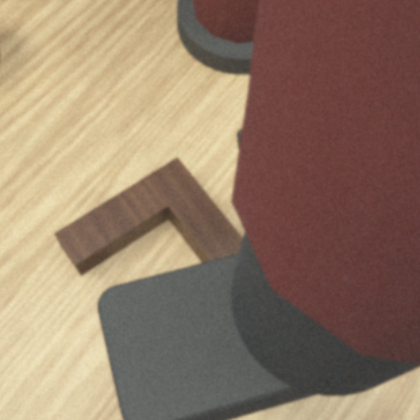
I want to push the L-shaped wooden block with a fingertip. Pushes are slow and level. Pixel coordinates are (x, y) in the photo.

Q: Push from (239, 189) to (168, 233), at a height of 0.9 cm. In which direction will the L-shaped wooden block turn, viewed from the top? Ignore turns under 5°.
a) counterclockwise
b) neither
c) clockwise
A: b
